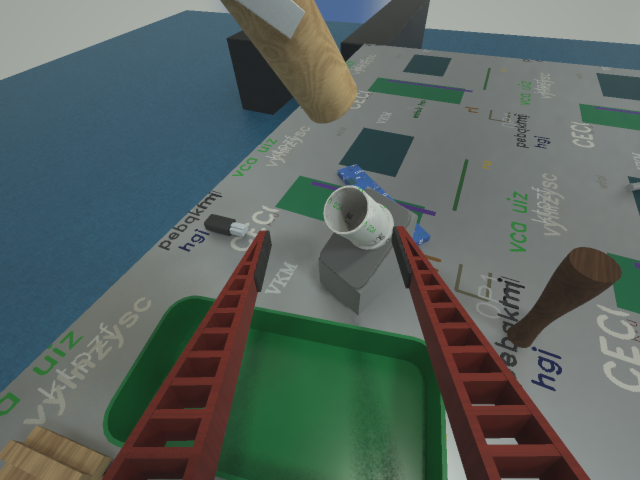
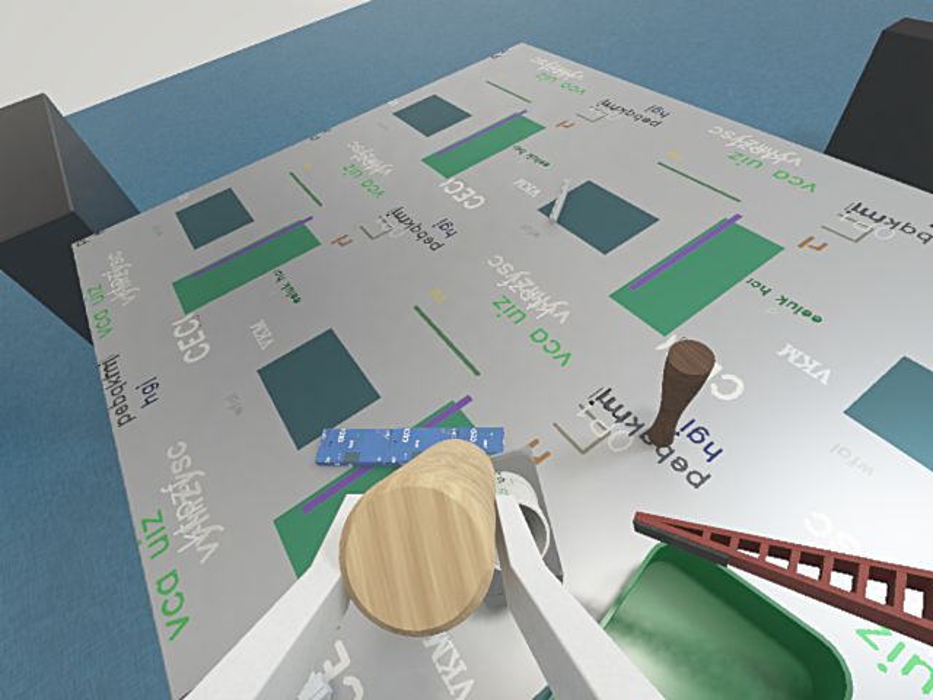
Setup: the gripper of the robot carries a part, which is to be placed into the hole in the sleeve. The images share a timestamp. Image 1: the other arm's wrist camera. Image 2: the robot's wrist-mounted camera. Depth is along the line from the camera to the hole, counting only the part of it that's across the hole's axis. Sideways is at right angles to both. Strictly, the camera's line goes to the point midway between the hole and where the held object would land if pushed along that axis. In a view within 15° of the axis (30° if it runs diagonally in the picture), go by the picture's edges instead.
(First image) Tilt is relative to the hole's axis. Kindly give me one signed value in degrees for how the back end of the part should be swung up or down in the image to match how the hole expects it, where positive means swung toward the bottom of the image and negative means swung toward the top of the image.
+5°
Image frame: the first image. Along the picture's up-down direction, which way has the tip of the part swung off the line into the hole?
Downward
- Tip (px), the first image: (332, 102)
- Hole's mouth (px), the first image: (345, 209)
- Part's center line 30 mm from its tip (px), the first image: (303, 55)
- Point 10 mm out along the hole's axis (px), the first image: (338, 204)
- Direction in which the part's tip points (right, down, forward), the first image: [0.46, 0.32, 0.83]
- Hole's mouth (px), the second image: (513, 536)
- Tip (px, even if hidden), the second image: (455, 479)
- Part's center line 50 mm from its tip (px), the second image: (437, 512)
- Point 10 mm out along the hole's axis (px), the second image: (516, 545)
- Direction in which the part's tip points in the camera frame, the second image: [0.06, 0.11, 0.99]
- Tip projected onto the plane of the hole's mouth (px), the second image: (455, 454)
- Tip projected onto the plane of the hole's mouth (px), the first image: (364, 143)
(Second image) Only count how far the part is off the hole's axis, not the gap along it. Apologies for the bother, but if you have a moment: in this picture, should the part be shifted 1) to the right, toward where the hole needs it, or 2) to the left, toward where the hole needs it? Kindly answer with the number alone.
1
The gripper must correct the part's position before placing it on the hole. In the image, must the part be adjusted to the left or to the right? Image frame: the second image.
To the right
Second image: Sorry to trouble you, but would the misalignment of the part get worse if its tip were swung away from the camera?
Yes
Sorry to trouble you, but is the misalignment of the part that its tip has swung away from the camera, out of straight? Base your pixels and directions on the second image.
Yes
